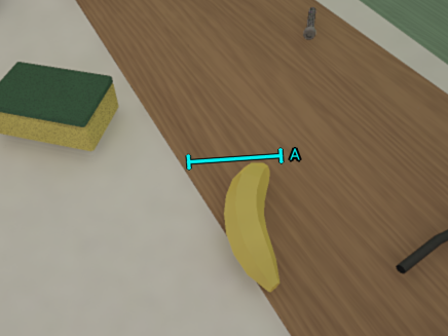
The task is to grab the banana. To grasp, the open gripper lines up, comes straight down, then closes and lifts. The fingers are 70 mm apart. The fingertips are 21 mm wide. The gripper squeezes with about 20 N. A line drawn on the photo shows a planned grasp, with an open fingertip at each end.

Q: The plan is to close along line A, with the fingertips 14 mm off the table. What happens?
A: It slips out of the fingers as they lift.
